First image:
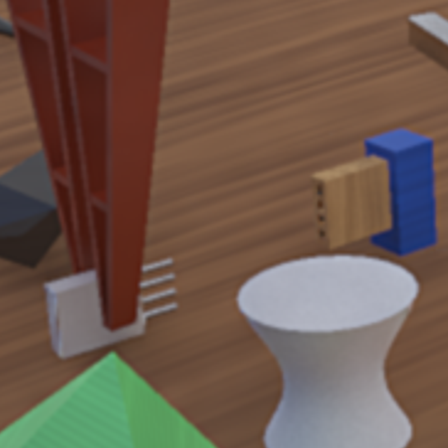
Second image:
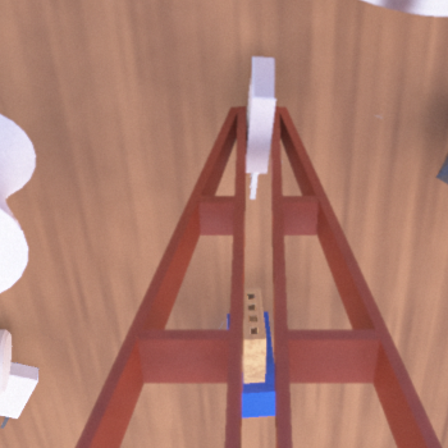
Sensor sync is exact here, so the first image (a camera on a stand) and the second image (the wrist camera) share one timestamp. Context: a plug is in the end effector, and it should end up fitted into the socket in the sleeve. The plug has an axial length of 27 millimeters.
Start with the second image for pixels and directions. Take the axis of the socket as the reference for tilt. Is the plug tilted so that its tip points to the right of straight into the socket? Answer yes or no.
no
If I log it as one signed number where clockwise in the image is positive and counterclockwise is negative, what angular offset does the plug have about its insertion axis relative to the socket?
5°
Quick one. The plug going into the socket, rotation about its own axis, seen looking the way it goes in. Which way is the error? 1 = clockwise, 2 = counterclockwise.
1
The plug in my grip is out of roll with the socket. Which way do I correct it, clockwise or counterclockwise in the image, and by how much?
Counterclockwise, by 5°.
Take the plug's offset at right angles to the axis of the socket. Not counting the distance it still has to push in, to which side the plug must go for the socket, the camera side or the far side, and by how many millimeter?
To the camera side, 5 mm.
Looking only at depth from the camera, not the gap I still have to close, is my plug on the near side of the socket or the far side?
It's on the far side.
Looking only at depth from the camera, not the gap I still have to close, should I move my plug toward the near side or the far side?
Toward the near side.
